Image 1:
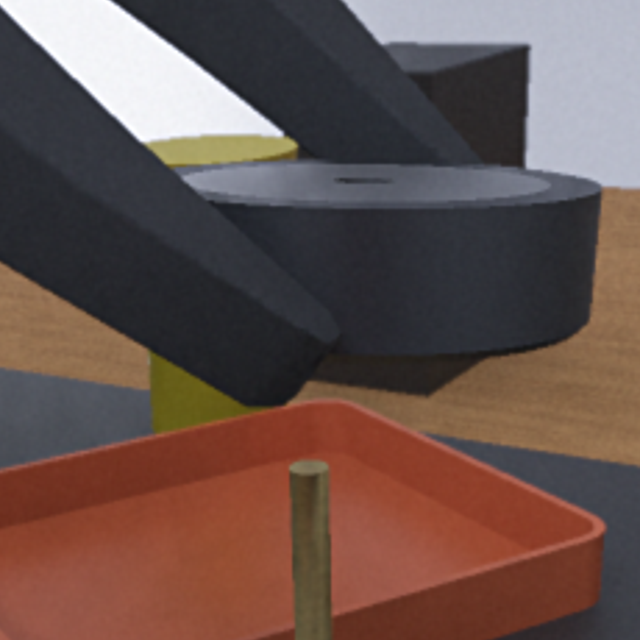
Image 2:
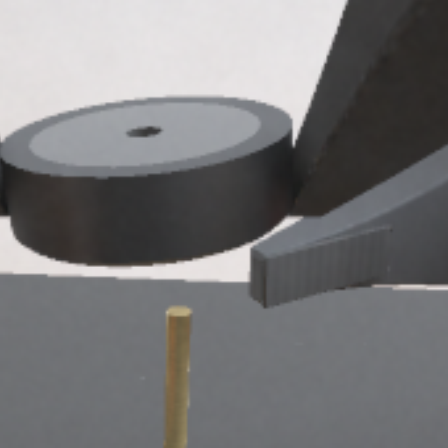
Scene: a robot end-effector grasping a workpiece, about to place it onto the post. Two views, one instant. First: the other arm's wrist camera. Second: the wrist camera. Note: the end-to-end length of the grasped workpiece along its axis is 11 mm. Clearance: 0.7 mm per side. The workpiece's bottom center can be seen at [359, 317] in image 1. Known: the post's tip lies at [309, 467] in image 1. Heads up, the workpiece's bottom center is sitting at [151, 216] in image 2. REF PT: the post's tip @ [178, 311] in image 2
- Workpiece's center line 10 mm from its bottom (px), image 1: [363, 192]
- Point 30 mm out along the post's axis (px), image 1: [299, 98]
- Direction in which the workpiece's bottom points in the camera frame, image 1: [-0.01, 0.92, 0.39]
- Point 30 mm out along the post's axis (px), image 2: [185, 79]
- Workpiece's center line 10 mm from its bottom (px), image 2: [144, 139]
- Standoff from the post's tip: 12.3 mm
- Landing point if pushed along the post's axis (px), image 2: [150, 302]
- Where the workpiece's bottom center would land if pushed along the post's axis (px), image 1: [360, 456]

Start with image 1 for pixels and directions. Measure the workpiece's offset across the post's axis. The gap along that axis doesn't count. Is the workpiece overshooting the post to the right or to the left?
right

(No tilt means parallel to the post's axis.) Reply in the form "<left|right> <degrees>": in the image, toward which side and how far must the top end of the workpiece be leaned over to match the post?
left 3

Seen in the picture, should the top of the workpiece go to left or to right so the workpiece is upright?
left

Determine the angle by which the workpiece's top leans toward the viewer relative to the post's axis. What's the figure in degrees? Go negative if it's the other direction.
-5

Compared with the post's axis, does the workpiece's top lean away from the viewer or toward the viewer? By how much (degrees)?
Away, 5 degrees

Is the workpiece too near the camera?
No

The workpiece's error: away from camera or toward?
Away from the camera.
